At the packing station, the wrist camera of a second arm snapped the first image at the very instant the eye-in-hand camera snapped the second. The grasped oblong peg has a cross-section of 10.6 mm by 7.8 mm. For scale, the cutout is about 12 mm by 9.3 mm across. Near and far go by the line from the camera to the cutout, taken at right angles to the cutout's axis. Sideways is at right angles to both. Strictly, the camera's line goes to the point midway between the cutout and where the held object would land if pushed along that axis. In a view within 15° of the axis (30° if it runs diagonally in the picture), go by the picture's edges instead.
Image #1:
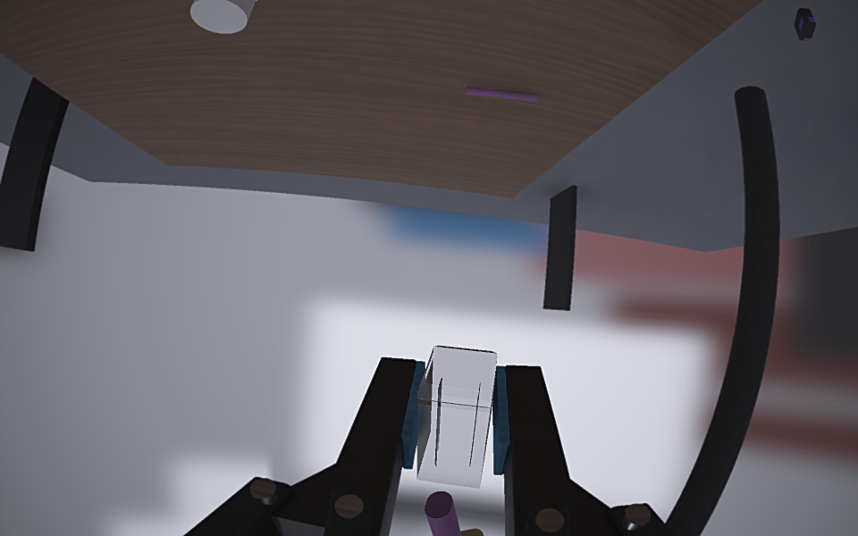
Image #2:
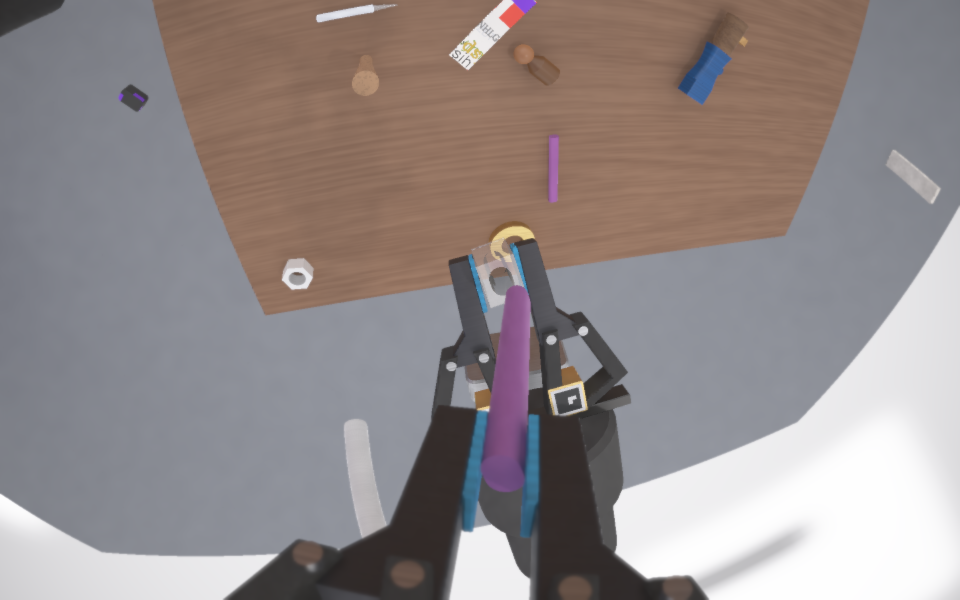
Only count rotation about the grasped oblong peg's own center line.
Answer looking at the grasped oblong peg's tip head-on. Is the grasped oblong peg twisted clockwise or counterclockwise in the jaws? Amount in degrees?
Clockwise, 22 degrees
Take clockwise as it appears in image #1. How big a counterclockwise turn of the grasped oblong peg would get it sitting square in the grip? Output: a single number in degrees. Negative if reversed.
22
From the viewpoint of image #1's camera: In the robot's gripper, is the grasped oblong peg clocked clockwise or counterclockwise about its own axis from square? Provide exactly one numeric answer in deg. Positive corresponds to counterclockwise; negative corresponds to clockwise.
-22
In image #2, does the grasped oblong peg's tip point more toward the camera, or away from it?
Away
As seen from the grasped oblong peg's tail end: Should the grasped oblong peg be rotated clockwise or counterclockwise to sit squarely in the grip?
Clockwise
